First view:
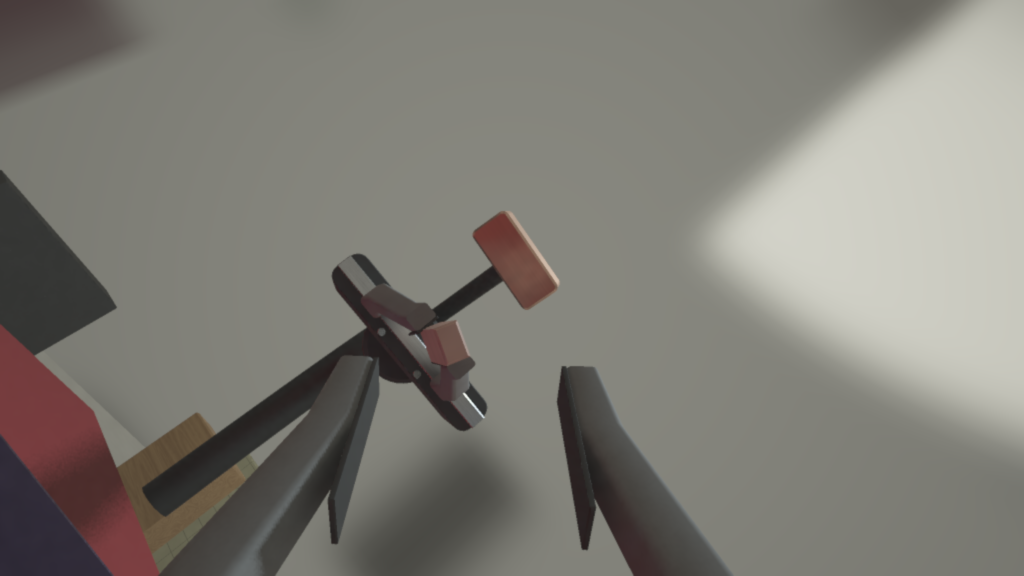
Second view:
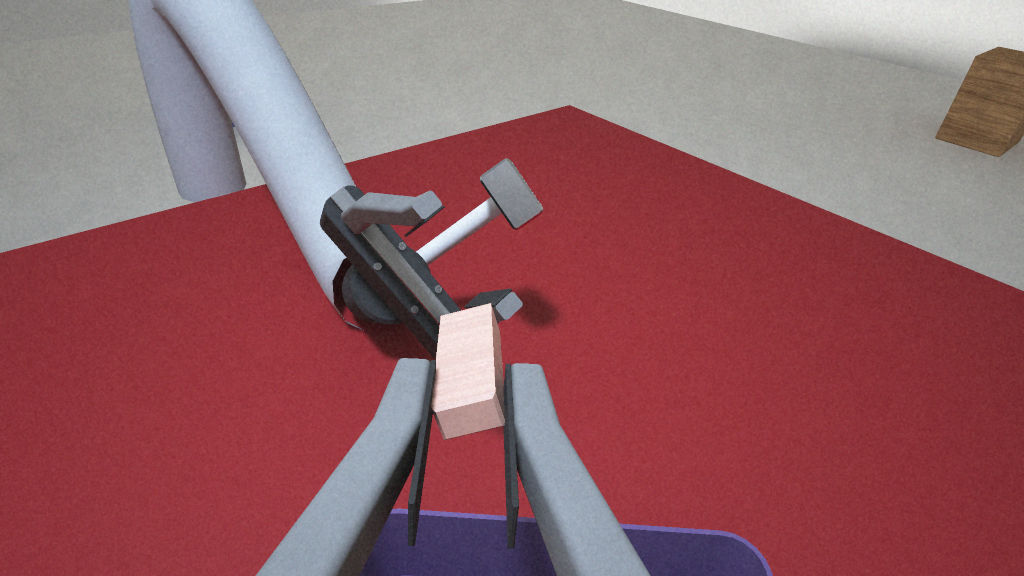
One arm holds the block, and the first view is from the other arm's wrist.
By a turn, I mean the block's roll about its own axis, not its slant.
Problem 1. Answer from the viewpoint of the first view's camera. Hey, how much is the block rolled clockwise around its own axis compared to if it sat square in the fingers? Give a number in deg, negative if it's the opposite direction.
19
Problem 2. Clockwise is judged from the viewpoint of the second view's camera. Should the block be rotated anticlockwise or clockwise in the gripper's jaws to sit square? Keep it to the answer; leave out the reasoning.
Clockwise
